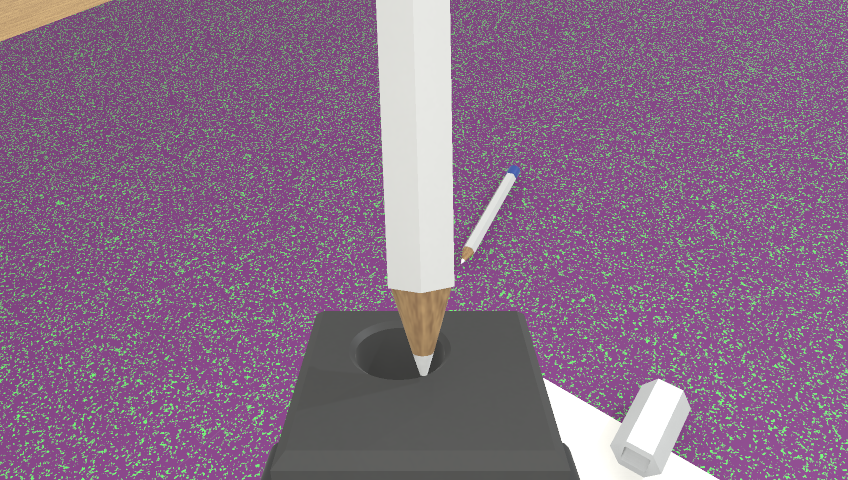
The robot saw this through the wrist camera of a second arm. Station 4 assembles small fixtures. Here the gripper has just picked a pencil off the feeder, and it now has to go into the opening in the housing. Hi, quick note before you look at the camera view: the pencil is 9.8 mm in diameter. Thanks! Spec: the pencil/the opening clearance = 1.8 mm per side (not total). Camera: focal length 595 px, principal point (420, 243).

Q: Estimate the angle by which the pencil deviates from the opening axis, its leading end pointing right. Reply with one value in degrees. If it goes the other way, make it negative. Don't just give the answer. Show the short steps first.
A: Leading end at (423, 374)
30 mm back along its center line: (417, 152)
If it were straight, that would be at (424, 162)
The difference has a component of 5.9 px left
At about 8.32 px/mm, that's 5.9 / 8.32 = 0.7 mm
Its tail end leans asin(0.7 / 30) = 1° that way, so its leading end points right
Answer: 1

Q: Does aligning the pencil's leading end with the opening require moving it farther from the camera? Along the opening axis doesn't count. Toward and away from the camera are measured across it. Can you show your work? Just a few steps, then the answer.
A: Leading end at (423, 374), opening at (400, 347)
Gap along the axis ≈ 0.8 mm
Pushed straight in, it lands at (423, 379)
Its miss has a component of 31.7 px closer to the camera
Scale that way ≈ 4.25 px/mm
Offset = 31.7 / 4.25 = 7.5 mm
Answer: yes

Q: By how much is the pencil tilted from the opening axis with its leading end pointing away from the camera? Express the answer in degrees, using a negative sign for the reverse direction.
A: -12
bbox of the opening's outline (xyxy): [354, 323, 444, 375]
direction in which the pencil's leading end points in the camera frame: [0.03, 0.97, 0.23]
